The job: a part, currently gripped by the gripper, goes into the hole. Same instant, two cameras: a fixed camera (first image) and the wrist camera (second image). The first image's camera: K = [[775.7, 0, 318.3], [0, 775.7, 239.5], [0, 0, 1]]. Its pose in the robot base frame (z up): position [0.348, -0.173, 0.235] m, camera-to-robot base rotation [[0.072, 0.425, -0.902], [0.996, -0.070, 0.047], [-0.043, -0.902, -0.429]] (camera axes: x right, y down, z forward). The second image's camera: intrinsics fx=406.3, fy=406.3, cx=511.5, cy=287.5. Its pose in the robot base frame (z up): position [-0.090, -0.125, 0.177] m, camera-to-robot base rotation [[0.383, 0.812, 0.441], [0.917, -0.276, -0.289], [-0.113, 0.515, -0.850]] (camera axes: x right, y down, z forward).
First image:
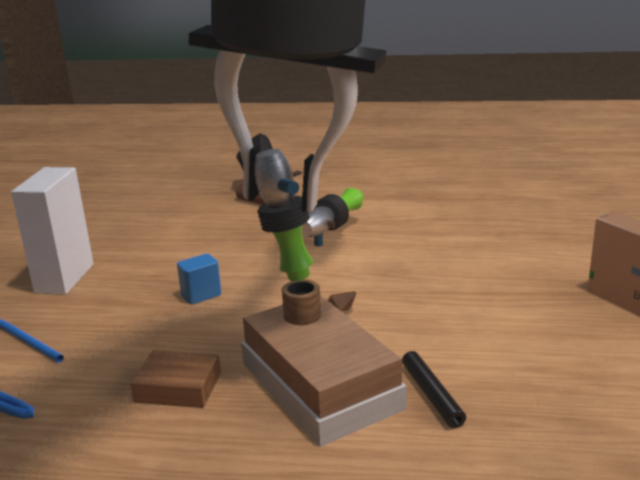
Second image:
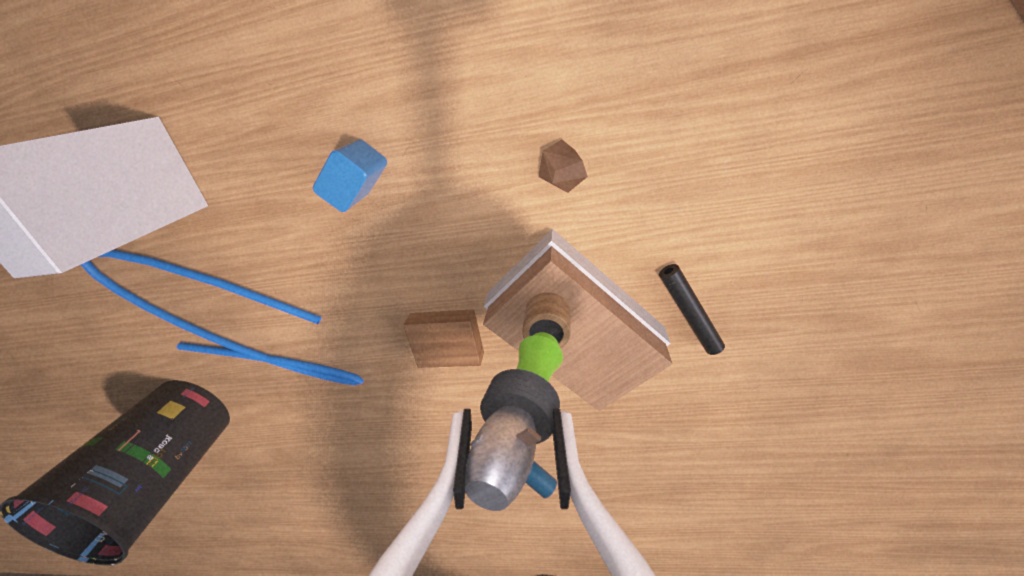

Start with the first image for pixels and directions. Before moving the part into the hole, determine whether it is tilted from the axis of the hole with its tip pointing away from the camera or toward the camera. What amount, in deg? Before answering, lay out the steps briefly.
If it were straight, the part would be seen about 62° from end-on
It's seen about 67° from end-on
Its back end leans 67 - 62 = 5° away from the camera, so its tip points toward the camera
=> toward, 5°

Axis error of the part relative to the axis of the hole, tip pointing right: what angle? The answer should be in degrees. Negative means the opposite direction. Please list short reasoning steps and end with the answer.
Tip at (299, 276)
50 mm back along its center line: (275, 183)
If it were straight, that would be at (293, 183)
The difference has a component of 17.8 px left
At about 2.1 px/mm, that's 17.8 / 2.1 = 8.5 mm
Its back end leans asin(8.5 / 50) = 10° that way, so its tip points right
=> 10

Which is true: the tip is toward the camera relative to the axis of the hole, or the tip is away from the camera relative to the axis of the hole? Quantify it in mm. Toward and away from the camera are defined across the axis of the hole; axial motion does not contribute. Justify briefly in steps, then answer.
The first image: tip at (299, 276), hole at (300, 288)
The second image: tip at (544, 344), hole at (546, 333)
Let g be the gap along the axis, d the offset away from the first image's camera, and s the offset to the right in the first image
s ≈ -0.4 mm
In the first image it looks 6.0 mm out along the axis: 0.88 g + 0.48 d = 6.0
In the second image it looks 4.1 mm out along the axis: 0.61 g - 0.74 d - 0.3 s = 4.1
Solving: g = 6.7 mm, d = 0.2 mm
=> away, 0.2 mm
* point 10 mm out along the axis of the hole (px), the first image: (299, 270)
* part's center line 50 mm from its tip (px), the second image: (504, 448)
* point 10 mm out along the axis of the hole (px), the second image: (545, 349)
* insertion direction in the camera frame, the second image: [0.11, -0.51, 0.85]
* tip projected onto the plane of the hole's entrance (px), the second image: (545, 333)
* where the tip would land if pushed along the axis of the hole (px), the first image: (299, 287)
